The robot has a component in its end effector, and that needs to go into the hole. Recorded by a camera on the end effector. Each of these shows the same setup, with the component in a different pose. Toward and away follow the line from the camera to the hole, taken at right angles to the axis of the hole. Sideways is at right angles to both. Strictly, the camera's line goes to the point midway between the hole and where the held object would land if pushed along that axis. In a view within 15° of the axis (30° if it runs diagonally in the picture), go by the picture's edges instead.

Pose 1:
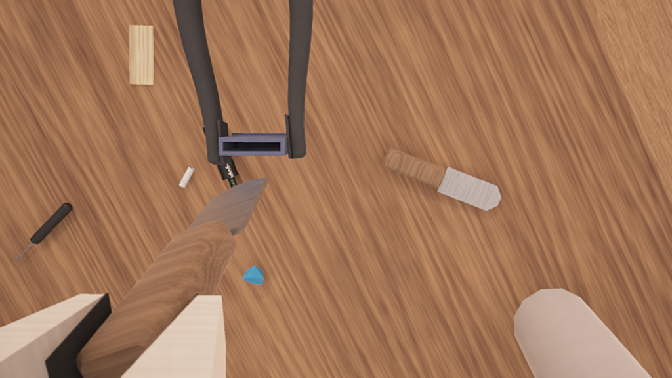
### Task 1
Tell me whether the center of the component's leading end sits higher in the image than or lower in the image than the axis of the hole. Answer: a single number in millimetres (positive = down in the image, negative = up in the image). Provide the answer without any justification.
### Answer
16
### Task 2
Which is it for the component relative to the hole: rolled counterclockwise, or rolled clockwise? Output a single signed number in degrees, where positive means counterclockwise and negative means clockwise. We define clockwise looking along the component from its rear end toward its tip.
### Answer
21.7
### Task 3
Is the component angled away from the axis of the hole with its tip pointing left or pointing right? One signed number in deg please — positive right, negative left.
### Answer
1.5
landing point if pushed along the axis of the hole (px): (252, 177)

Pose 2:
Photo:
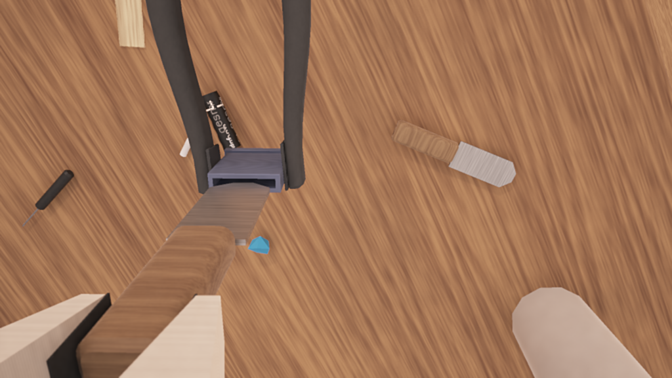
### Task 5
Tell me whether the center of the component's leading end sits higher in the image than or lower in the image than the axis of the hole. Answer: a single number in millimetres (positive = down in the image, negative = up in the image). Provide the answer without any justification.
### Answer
0
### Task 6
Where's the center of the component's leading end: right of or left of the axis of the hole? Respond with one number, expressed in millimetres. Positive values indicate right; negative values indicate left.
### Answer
0
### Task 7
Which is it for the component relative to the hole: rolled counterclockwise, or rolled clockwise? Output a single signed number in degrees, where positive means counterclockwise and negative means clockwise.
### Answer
0.0
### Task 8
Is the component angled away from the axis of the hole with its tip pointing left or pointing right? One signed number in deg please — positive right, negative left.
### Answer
0.0
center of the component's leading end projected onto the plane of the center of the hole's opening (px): (244, 183)

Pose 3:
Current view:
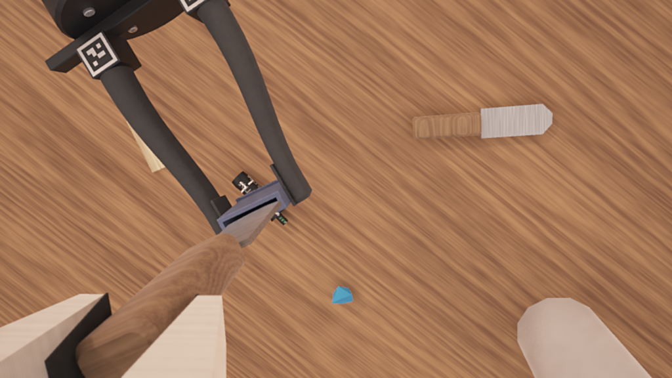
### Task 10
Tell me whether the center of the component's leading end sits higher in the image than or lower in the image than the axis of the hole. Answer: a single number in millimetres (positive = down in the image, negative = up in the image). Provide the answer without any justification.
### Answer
-2
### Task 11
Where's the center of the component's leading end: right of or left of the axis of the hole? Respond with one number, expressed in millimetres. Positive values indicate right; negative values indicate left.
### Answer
4
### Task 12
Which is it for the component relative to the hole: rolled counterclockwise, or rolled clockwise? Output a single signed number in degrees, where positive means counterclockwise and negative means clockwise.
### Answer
0.6
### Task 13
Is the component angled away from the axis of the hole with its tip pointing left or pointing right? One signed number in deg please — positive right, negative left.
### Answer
0.0
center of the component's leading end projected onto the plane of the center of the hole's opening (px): (260, 209)

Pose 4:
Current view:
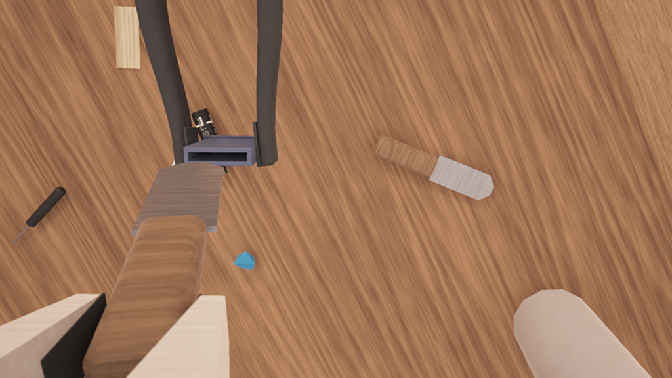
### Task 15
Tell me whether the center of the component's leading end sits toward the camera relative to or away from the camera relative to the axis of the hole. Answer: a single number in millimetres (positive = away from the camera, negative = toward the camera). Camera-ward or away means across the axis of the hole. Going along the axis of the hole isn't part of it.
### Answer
4
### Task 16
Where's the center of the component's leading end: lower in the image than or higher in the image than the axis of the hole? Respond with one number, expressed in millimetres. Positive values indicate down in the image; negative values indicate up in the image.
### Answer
-3
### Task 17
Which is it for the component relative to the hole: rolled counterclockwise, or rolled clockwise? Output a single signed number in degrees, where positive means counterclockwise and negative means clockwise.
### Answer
-0.8
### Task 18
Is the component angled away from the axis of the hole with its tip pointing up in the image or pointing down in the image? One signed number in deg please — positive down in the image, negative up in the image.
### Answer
-16.1
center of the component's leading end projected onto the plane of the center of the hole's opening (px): (206, 156)

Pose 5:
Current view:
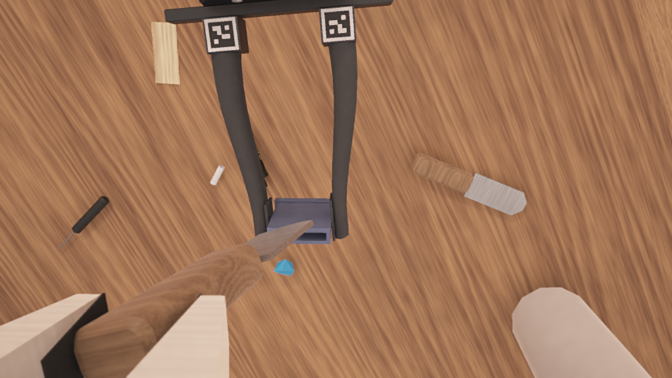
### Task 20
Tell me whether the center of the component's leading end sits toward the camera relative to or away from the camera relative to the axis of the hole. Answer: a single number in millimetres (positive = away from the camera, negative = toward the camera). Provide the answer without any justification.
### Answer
-16
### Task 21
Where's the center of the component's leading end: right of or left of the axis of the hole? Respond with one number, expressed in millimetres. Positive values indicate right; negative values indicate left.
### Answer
-5
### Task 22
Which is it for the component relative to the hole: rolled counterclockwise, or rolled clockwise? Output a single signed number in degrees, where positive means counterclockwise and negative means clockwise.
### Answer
19.2
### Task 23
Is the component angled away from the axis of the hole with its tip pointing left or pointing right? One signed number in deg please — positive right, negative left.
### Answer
13.7
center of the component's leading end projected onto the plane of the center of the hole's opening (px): (296, 206)

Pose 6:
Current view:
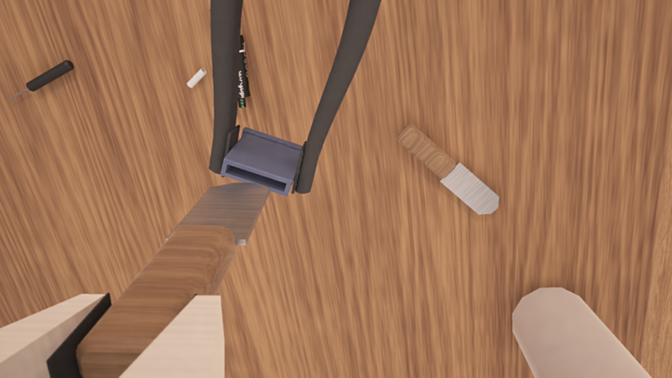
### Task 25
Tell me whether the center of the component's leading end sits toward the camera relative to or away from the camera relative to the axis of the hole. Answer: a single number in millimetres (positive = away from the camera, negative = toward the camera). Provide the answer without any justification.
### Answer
2
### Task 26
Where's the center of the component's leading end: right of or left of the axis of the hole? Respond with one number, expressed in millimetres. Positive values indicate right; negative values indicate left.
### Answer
-3
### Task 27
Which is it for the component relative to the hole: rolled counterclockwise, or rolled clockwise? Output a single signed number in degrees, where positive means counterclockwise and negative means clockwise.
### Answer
18.0
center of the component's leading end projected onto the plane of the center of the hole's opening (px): (247, 178)

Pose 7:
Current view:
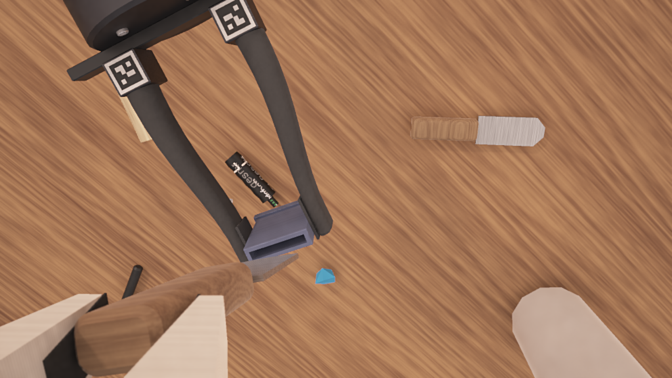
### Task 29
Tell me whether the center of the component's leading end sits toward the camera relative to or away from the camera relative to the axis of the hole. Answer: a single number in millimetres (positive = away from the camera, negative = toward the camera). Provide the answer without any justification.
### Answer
0
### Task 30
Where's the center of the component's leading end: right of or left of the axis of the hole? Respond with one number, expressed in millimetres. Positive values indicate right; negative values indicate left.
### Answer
0
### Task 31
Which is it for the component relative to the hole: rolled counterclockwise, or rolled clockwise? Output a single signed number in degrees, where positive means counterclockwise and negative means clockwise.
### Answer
-8.4
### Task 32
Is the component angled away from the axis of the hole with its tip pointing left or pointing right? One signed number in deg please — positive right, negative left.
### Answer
12.8
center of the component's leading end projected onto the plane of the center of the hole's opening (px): (277, 247)
